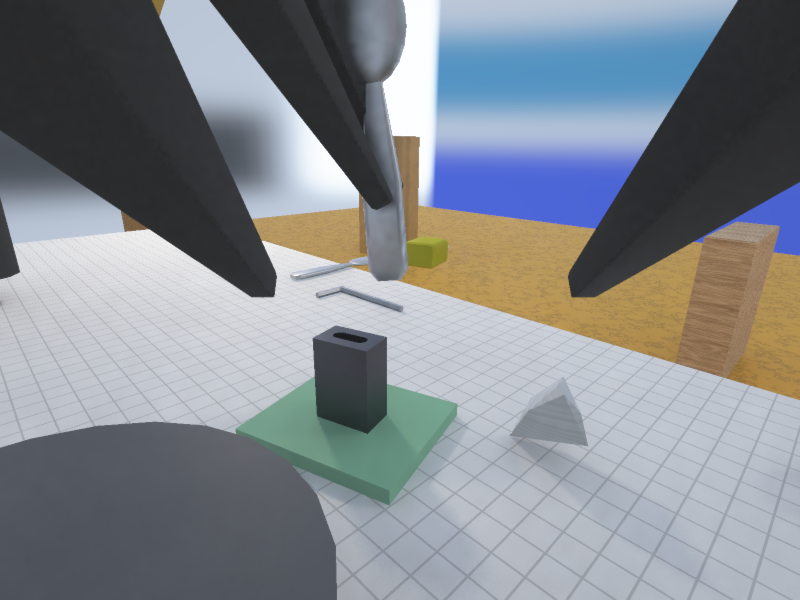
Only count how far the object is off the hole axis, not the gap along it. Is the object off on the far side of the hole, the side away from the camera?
No
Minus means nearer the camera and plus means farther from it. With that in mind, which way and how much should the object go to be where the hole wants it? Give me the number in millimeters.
+11 mm
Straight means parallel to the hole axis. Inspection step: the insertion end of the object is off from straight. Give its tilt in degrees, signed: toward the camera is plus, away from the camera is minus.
13.1°
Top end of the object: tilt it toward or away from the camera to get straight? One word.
toward
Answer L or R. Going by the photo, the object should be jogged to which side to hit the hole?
L
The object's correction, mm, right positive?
-16 mm
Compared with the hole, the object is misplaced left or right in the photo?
Right
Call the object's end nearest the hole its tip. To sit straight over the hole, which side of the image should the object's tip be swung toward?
Left
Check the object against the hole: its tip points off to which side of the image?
Right
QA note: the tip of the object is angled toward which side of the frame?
Right
